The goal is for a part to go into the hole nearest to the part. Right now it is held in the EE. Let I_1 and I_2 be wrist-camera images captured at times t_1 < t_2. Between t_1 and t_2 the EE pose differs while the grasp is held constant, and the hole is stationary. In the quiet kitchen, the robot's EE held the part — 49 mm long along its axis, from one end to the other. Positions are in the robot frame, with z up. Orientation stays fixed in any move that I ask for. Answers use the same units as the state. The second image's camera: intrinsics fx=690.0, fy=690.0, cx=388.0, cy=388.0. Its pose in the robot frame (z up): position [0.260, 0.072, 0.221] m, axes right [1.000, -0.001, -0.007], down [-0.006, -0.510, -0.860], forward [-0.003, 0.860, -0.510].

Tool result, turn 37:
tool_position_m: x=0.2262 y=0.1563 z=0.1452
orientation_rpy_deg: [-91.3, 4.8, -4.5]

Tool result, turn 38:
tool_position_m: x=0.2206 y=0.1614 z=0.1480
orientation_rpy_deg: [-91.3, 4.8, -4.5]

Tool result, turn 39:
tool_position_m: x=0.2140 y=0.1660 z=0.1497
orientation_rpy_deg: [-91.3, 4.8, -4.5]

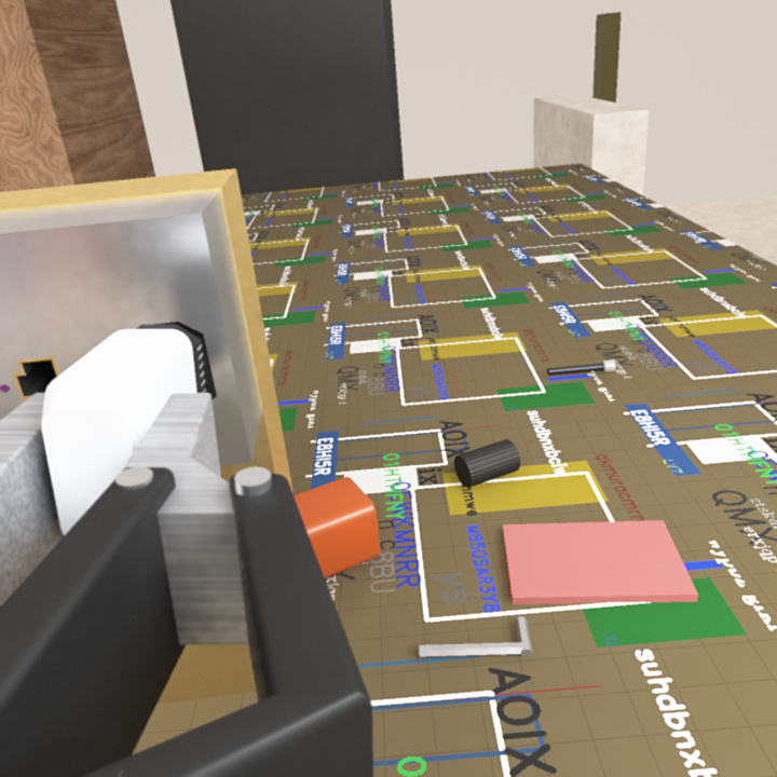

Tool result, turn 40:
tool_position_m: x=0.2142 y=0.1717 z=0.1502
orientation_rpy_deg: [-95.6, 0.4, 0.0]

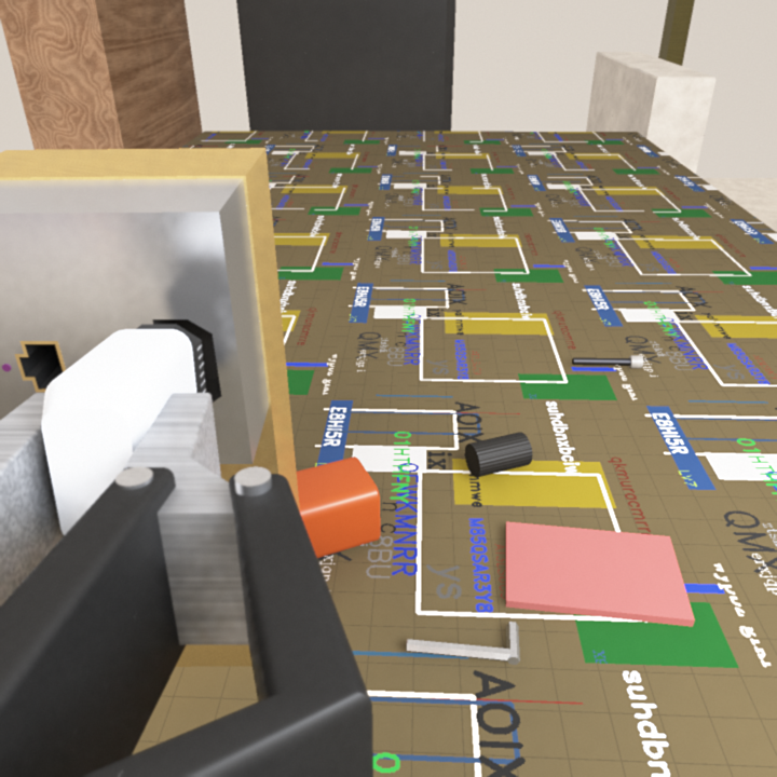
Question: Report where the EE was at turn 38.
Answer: x=0.2206 y=0.1614 z=0.1480

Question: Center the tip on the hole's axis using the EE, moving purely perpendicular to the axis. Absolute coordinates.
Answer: x=0.2141 y=0.1717 z=0.1471

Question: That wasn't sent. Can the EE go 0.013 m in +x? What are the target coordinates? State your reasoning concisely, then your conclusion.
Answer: Now at x=0.2142 y=0.1717 z=0.1502
Move by x=0.0130 y=0.0000 z=0.0000
x: 0.2142 + 0.0130 = 0.2272
y: 0.1717 + 0.0000 = 0.1717
z: 0.1502 + 0.0000 = 0.1502
Answer: x=0.2272 y=0.1717 z=0.1502
